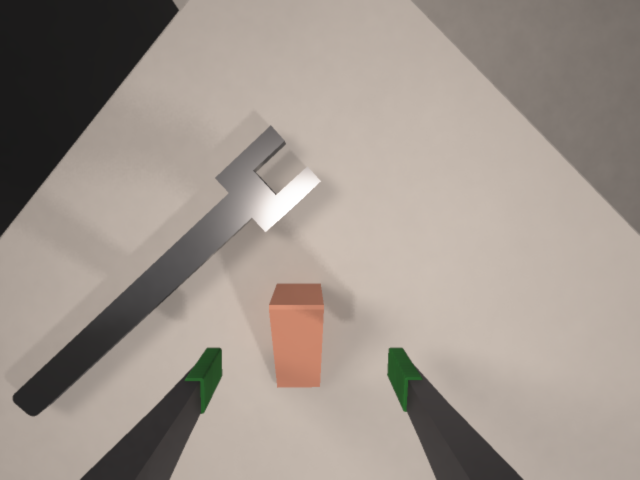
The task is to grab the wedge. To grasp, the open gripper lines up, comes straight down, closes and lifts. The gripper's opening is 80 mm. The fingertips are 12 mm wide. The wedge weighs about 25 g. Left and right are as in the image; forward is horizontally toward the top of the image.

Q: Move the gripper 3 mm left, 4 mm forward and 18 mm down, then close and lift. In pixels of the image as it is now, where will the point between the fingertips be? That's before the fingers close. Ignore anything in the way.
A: (300, 337)

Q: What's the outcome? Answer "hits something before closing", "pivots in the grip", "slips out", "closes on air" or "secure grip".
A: secure grip

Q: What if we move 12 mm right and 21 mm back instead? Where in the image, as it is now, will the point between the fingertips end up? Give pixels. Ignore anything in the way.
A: (329, 401)

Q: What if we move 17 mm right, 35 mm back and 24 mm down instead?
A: (335, 398)

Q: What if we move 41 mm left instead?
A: (220, 363)

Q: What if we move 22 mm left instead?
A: (259, 362)
